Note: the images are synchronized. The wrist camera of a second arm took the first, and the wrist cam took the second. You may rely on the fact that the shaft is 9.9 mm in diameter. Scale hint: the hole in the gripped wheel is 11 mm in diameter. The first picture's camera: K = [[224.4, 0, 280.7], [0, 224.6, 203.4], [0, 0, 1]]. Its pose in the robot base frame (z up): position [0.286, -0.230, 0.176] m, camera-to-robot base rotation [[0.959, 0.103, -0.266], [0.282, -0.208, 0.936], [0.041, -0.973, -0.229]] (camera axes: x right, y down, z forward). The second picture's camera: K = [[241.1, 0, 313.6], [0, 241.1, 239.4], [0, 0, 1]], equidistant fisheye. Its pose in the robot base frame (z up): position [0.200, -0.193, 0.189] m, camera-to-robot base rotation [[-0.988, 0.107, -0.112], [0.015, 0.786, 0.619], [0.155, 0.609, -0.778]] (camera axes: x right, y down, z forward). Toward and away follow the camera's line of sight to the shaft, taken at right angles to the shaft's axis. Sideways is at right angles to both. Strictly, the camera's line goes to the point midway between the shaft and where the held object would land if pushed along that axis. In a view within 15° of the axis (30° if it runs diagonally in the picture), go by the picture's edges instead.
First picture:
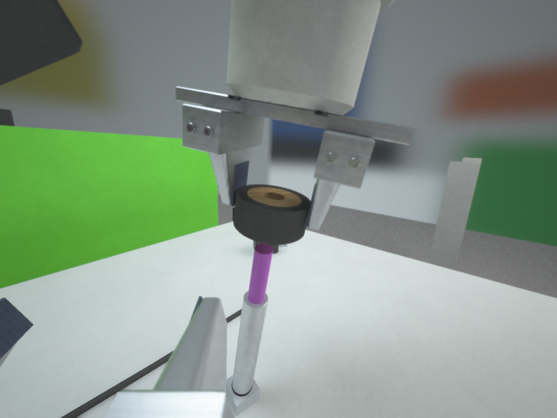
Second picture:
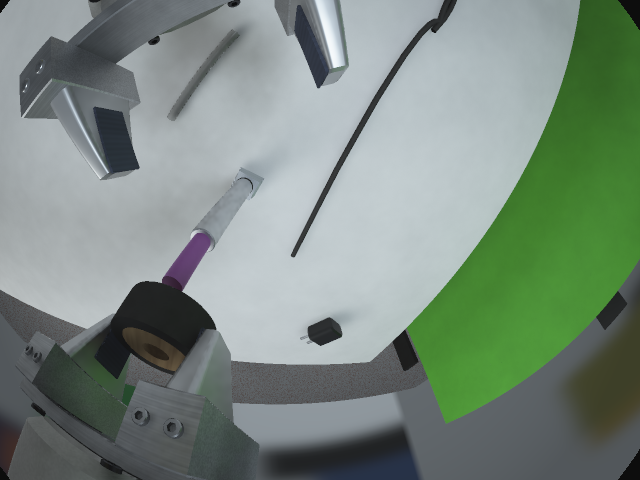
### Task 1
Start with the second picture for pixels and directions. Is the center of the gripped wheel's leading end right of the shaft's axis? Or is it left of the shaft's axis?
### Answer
Right

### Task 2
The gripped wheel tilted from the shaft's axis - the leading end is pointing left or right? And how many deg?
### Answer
Left, 1°

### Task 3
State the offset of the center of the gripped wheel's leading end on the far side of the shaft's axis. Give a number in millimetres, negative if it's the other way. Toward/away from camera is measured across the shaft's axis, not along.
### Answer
4.8

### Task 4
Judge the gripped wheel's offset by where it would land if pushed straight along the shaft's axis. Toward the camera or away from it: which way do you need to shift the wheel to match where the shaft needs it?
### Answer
Toward

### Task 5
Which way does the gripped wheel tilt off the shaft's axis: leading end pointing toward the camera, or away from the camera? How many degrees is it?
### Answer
Toward, 1°
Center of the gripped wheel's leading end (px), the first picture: (269, 226)
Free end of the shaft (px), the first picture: (263, 248)
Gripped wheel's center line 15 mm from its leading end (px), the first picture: (273, 200)
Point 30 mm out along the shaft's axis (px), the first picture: (272, 195)
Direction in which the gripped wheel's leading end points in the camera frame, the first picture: [-0.17, 0.92, 0.35]
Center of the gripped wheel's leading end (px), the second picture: (172, 315)
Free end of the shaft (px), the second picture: (172, 285)
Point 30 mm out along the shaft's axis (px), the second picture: (137, 344)
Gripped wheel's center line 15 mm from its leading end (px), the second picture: (158, 346)
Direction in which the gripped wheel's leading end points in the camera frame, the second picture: [0.01, -0.55, 0.83]
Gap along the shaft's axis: 9.4 mm
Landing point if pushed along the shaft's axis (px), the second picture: (181, 299)
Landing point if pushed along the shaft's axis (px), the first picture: (266, 241)
